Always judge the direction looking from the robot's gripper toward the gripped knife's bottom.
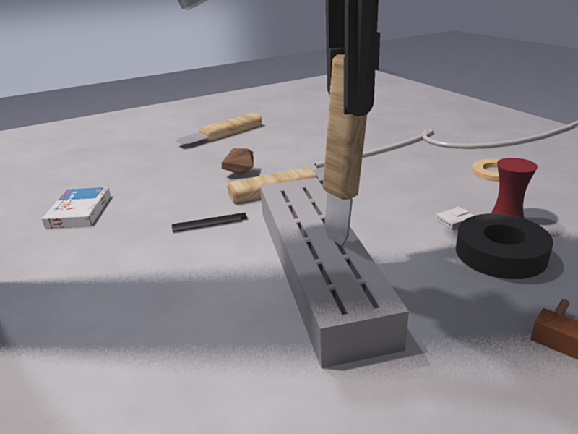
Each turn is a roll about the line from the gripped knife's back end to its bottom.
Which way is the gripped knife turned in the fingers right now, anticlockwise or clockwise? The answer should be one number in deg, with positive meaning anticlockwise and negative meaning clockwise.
25
